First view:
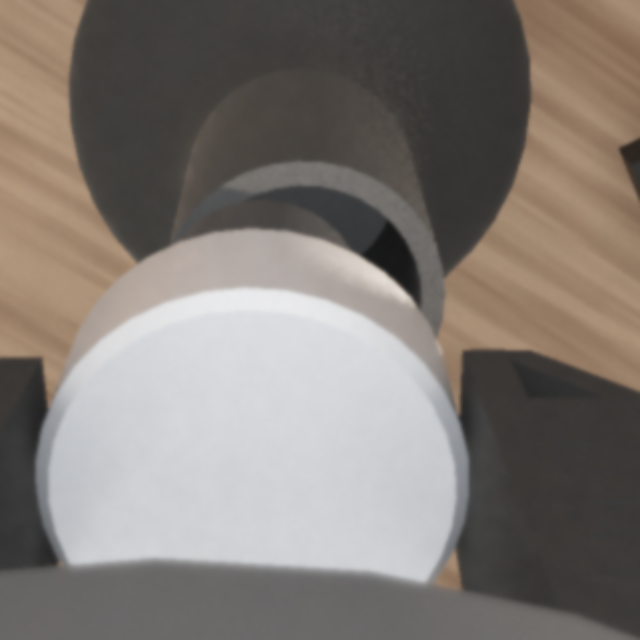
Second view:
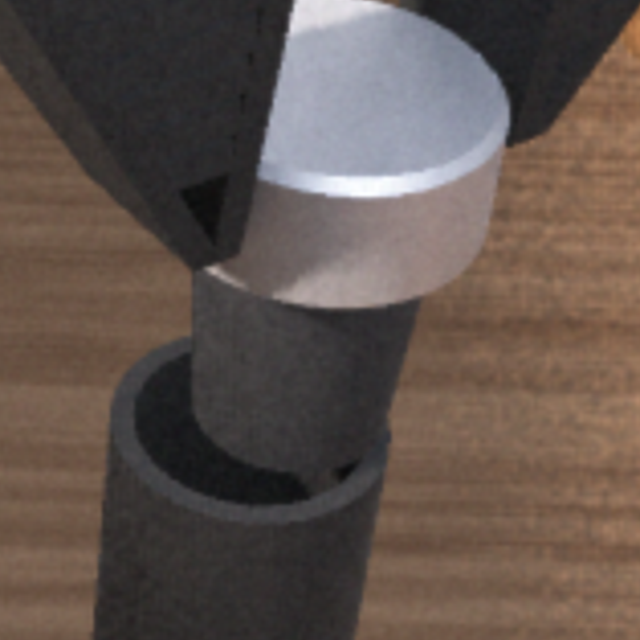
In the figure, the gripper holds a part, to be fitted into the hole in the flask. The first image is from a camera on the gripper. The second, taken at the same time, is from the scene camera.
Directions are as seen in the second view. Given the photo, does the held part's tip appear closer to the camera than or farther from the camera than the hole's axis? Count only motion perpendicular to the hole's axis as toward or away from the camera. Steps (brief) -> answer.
The second view: tip at (289,403), hole at (250,421)
The first view: tip at (262,297), hole at (302,301)
Let g be the gap along the axis, d the offset away from the second view's camera, and s the offset to the right in the second view
s ≈ 3.3 mm
In the second view it looks 2.1 mm out along the axis: 0.74 g + 0.67 d - 0.01 s = 2.1
In the first view it looks -3.7 mm across the axis (right is positive): -0.69 d - 0.73 s = -3.7
Solving: g = 1.2 mm, d = 1.9 mm
Final answer: Farther

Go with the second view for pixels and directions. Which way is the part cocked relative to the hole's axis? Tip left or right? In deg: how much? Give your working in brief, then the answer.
Tip at (289,403)
30 mm back along its center line: (327,138)
If it were straight, that would be at (327,138)
The difference has a component of 0.0 px left
At about 11.85 px/mm, that's 0.0 / 11.85 = 0.0 mm
Its back end leans asin(0.0 / 30) = 0° that way
Final answer: 0°

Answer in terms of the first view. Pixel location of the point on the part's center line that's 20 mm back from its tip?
(257,394)

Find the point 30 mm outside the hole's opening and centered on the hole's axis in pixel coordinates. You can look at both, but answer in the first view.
(305,459)

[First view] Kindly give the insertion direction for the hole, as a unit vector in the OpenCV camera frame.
[0.02, -0.48, 0.88]

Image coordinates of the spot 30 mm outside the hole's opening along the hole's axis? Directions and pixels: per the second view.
(285,157)

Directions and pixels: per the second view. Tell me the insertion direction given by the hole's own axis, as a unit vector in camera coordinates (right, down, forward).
[-0.07, 0.80, 0.60]

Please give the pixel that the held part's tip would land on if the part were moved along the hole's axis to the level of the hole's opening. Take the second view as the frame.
(287,413)

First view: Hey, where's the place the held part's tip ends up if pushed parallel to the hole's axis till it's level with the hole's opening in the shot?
(262,292)
